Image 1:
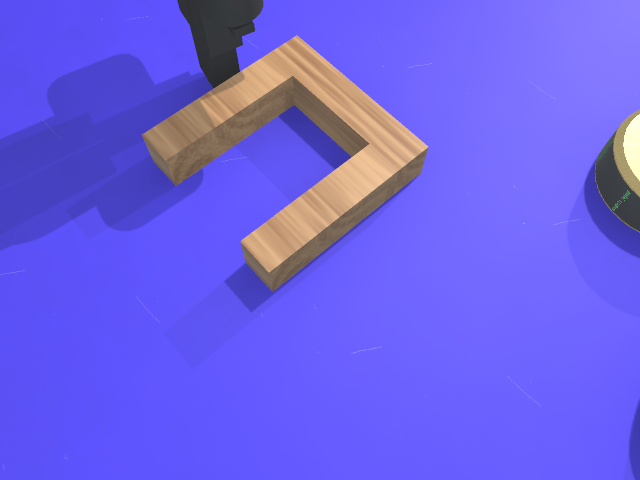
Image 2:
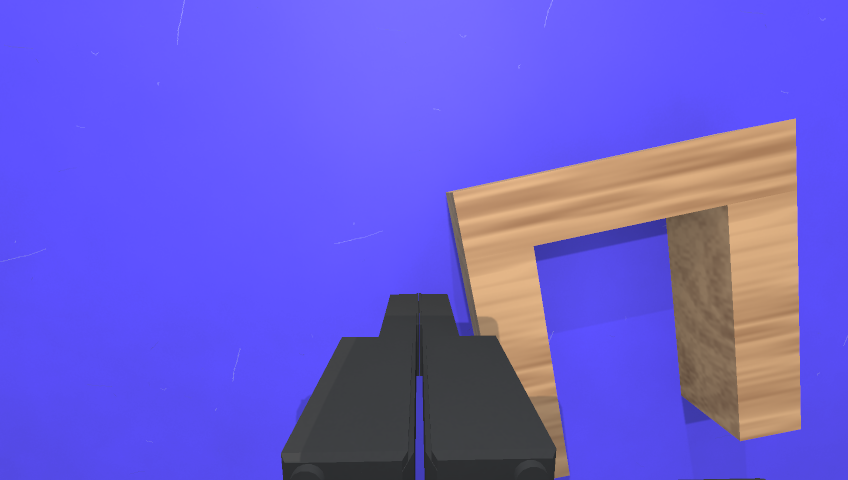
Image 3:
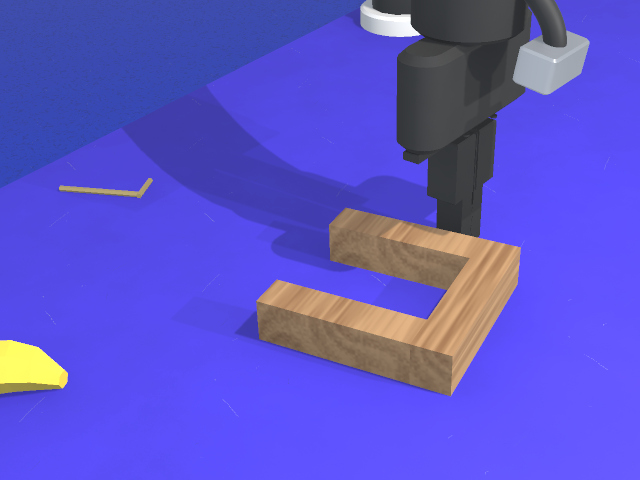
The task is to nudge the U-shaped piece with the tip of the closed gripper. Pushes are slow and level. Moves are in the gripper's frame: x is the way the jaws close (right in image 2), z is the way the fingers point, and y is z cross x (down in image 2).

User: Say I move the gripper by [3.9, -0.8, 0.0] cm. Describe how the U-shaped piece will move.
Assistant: It slides along with almost no turn.

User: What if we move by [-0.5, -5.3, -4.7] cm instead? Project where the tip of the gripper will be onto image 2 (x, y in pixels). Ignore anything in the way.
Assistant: [402, 200]
